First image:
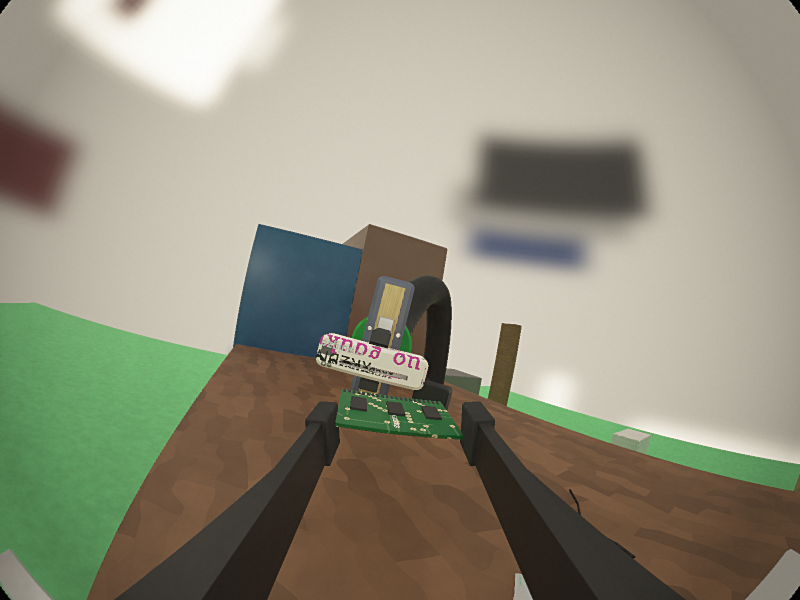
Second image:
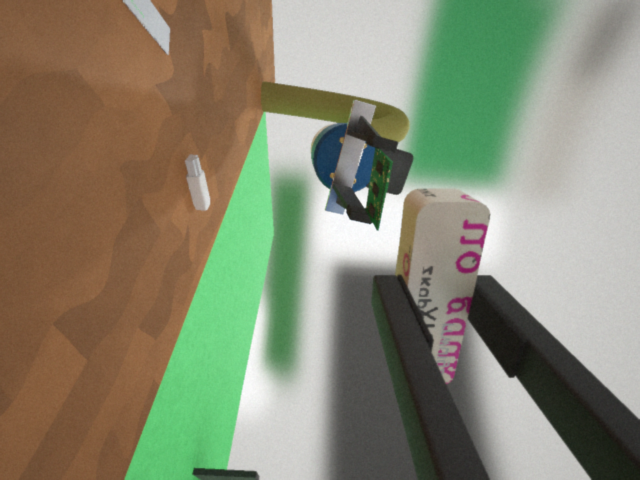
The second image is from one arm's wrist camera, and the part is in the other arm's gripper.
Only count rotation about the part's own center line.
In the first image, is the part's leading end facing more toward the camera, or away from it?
away
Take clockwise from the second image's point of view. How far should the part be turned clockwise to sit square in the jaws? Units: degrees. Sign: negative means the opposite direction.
10
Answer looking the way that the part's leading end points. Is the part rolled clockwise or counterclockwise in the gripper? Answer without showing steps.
clockwise
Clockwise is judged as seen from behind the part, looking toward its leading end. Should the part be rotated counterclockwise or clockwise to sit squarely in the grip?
counterclockwise
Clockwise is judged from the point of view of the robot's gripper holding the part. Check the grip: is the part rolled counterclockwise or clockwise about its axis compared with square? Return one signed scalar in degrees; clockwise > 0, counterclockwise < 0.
10
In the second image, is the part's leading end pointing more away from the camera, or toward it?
toward
